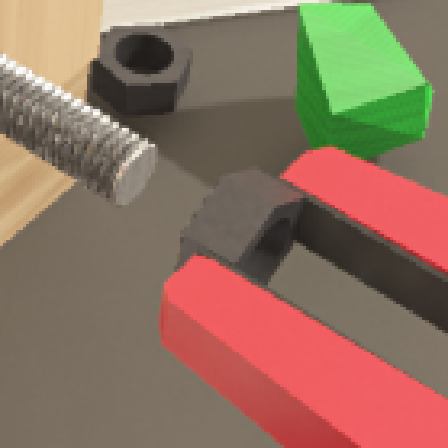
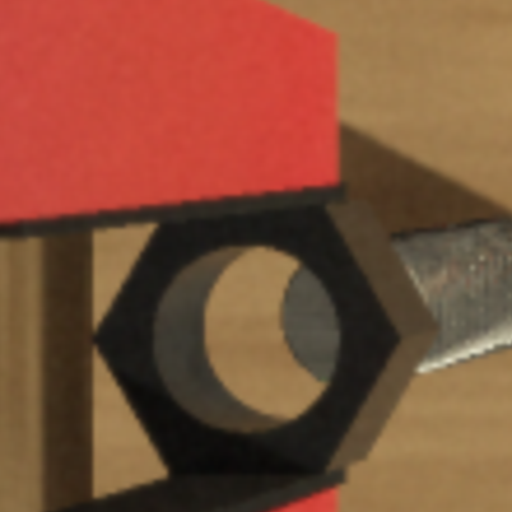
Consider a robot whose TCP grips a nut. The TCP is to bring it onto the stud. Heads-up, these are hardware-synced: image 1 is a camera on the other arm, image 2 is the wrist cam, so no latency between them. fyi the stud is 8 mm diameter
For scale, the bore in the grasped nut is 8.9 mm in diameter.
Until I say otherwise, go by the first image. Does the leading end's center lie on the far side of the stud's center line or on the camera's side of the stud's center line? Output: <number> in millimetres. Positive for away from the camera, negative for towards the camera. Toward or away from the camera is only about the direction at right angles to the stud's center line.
-0.2
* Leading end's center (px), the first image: [212, 222]
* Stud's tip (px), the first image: [136, 176]
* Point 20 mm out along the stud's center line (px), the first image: [288, 270]
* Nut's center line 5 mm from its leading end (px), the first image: [251, 245]
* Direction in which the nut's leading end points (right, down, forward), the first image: [-0.77, -0.50, 0.40]
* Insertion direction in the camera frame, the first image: [-0.77, -0.50, 0.40]
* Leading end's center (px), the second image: [293, 328]
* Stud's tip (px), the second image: [353, 315]
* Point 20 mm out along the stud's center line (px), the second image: [218, 344]
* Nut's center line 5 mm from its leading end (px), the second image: [259, 336]
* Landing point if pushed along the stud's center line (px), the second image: [358, 314]
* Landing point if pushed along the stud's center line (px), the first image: [136, 175]
